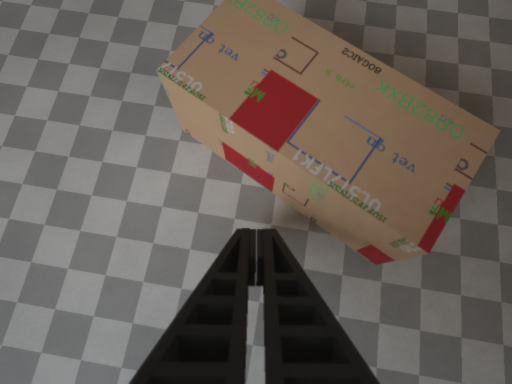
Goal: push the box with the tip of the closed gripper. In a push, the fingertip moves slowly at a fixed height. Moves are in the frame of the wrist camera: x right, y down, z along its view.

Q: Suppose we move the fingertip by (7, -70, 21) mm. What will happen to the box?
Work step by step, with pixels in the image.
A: The push goes from (256, 242) to (273, 73).
In the image, it goes mostly up.
The center of mass is at (312, 130). Projected to the push's height, it's at (309, 138).
The push's line passes left of the center of mass.
Pushing up, left of the center of mass, turns it clockwise.
Answer: It slides, and turns clockwise by about 35° (seen from above).
